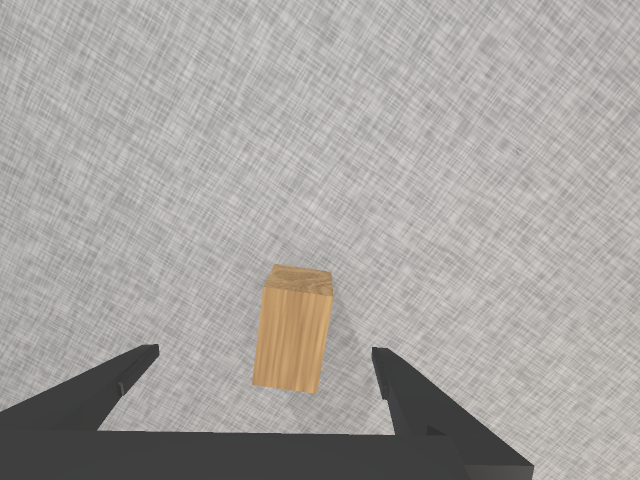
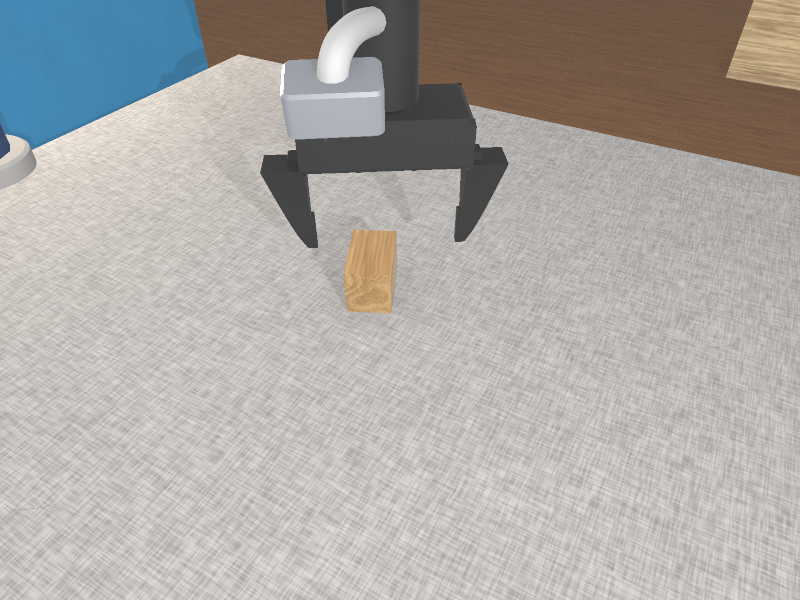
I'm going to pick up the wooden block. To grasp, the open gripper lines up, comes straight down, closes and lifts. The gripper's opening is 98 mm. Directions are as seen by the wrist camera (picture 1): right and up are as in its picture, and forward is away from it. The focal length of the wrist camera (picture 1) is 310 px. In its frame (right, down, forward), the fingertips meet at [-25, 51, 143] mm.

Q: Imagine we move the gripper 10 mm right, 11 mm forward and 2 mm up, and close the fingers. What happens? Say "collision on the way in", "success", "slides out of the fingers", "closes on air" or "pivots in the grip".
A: success

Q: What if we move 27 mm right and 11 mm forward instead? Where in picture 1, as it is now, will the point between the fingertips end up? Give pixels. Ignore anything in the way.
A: [323, 343]

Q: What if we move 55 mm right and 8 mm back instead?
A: [388, 357]
